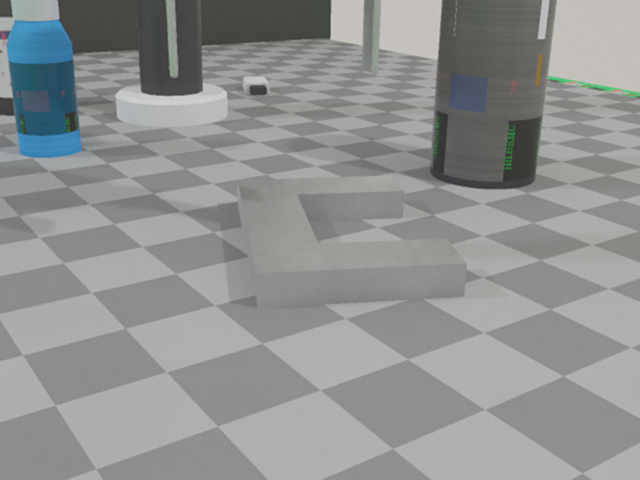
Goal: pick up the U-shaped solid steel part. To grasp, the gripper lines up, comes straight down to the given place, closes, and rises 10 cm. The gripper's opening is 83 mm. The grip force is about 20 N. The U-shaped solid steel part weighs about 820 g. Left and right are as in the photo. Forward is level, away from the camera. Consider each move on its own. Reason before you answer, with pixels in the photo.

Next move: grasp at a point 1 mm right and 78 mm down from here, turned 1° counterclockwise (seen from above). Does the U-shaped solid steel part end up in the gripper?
Open fingertips: (188, 243) and (361, 233)
Their height above the table: 5 mm
Way in: clear.
The fingers overlap it by 10 mm from their tips.
Width at the pads: 29 mm
Once gripped, the pads press on it head-on.
Weight: about 820 g
Center of mass: (318, 231), 21 mm horizontally from the middle of where it's gripped
The pads can hold that.
Answer: Yes

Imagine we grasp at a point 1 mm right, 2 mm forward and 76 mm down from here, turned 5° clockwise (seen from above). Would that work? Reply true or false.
Open fingertips: (188, 234) and (362, 231)
Their height above the table: 7 mm
Way in: clear.
The fingers overlap it by 8 mm from their tips.
Width at the pads: 29 mm
Once gripped, the pads press on it head-on.
Weight: about 820 g
Center of mass: (318, 231), 21 mm horizontally from the middle of where it's gripped
The pads can hold that.
Answer: true

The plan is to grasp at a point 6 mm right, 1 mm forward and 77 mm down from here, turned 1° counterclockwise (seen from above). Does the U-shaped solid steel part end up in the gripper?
Open fingertips: (198, 241) and (370, 232)
Their height above the table: 5 mm
Way in: clear.
The fingers overlap it by 10 mm from their tips.
Width at the pads: 28 mm
Once gripped, the pads press on it head-on.
Weight: about 820 g
Center of mass: (318, 231), 21 mm horizontally from the middle of where it's gripped
The pads can hold that.
Answer: Yes
